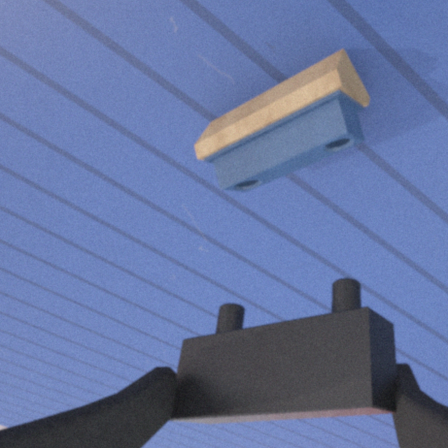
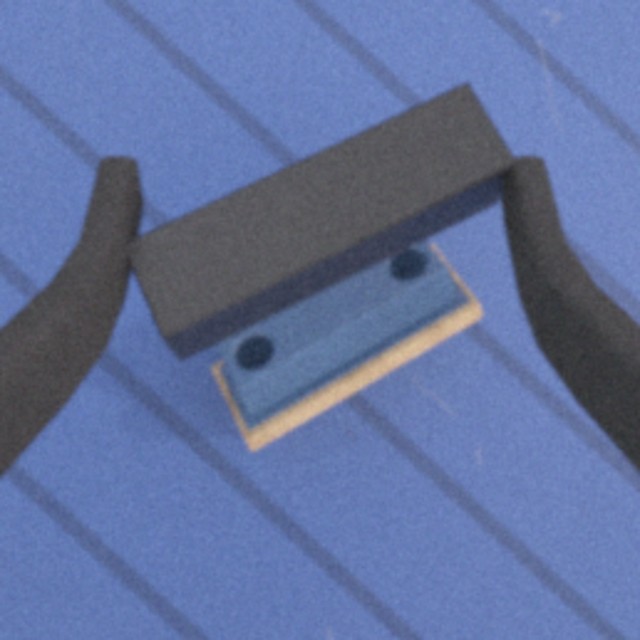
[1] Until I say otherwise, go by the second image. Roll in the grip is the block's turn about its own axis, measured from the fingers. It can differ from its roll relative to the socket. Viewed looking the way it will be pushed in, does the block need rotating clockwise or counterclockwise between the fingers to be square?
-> clockwise
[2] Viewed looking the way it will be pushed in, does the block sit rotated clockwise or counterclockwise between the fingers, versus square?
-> counterclockwise
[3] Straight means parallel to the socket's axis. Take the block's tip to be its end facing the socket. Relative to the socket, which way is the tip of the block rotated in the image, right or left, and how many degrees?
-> Left, 5 degrees
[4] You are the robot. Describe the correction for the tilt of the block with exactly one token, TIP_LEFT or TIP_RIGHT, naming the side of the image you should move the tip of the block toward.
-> TIP_RIGHT
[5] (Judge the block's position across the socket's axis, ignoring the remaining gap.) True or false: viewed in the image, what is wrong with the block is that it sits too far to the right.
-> True
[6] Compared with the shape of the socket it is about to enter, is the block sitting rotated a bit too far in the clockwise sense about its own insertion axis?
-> Yes
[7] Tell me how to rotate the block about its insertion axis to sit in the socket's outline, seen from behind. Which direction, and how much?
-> Counterclockwise, 2 degrees
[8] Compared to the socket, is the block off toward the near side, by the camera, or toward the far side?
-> Toward the near side, 20.6 mm.
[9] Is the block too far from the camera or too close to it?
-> Too close to the camera, by 20.6 mm.
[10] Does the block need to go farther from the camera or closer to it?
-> Farther from the camera, by 20.6 mm.
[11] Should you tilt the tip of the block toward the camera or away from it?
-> toward
